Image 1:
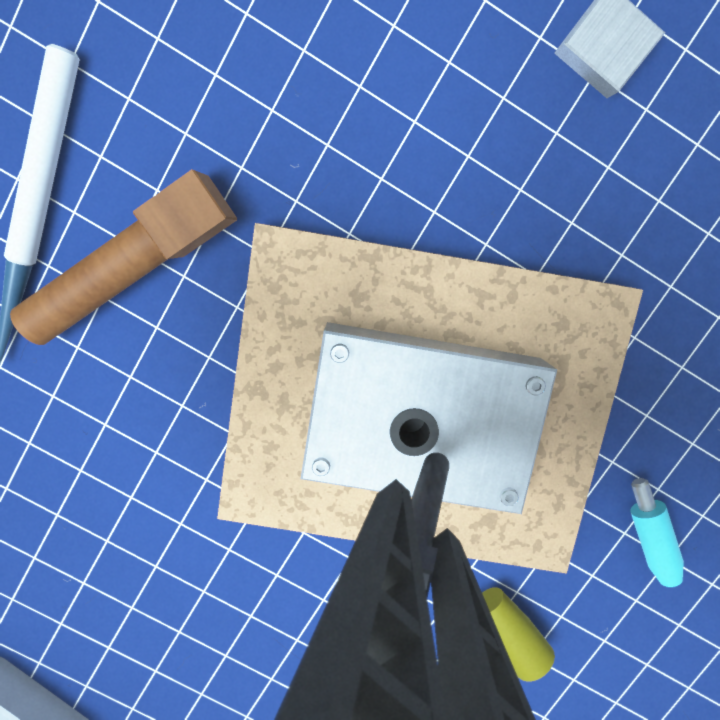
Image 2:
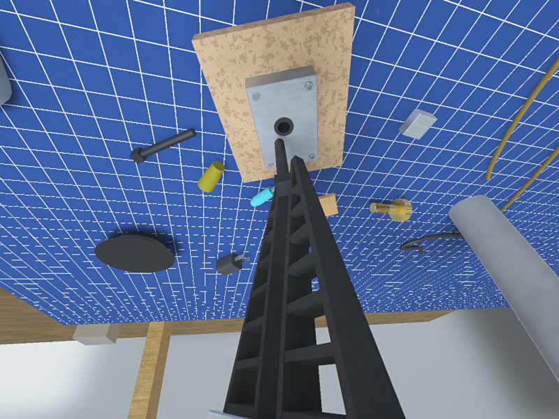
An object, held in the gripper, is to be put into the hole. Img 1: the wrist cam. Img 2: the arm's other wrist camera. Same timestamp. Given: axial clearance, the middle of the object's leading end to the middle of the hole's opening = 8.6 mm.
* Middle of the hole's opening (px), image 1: (414, 433)
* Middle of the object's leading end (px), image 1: (436, 464)
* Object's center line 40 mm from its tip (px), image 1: (417, 532)
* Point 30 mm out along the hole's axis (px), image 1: (425, 474)
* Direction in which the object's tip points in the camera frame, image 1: [0.23, -0.19, 0.96]
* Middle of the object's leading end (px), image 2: (279, 143)
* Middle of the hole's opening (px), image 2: (283, 127)
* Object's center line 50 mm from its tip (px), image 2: (283, 178)
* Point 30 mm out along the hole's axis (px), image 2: (289, 152)
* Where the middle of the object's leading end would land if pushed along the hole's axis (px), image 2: (278, 136)
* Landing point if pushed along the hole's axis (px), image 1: (432, 453)
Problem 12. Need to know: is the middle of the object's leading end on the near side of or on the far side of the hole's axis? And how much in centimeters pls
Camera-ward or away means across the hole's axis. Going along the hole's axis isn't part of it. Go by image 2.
Far side, 0.63 cm
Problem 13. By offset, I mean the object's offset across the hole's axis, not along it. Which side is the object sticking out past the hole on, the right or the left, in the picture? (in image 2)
left
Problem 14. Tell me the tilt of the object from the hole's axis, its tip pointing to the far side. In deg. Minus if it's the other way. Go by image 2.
13
